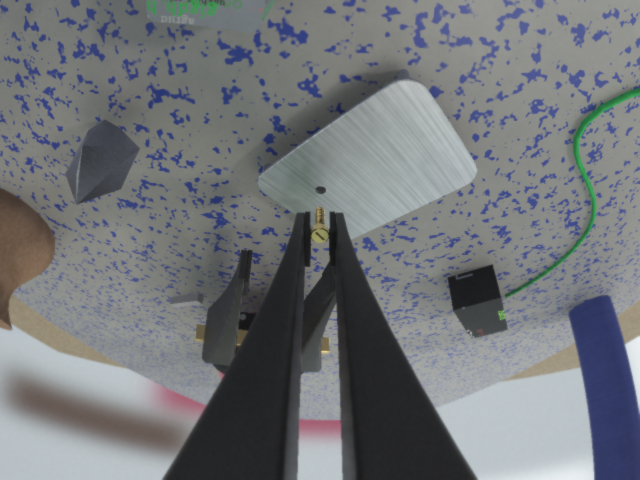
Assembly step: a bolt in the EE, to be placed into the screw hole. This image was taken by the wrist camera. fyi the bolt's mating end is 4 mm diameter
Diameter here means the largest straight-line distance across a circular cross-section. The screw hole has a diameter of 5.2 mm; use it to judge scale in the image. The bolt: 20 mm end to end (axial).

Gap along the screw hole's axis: 8 mm
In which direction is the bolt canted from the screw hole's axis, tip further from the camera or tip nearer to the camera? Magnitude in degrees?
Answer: Further, 19°
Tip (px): [320, 210]
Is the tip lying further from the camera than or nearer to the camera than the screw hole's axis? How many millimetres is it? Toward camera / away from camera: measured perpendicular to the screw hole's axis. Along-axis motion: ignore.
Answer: Further, 5 mm
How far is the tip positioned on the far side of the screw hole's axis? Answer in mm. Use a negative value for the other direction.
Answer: 5
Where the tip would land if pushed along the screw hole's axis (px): [320, 197]
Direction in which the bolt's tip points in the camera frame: [0.00, -0.59, 0.81]
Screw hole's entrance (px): [320, 190]
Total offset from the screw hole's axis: 5 mm
